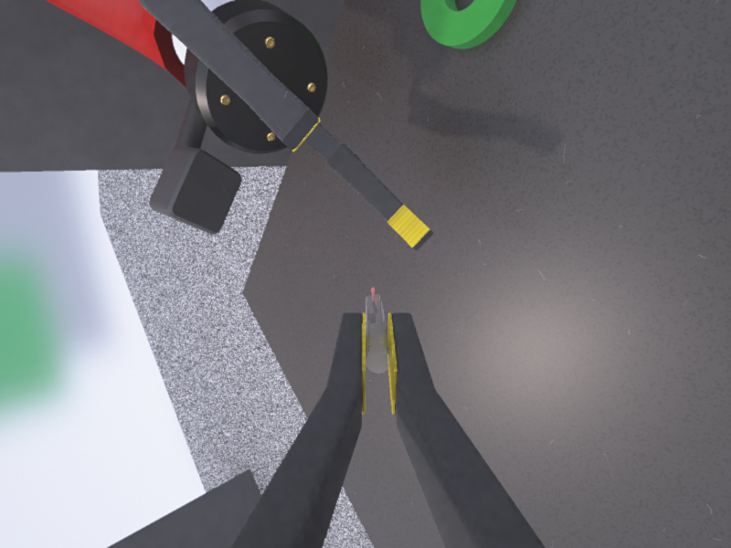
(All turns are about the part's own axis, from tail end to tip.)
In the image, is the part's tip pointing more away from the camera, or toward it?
away
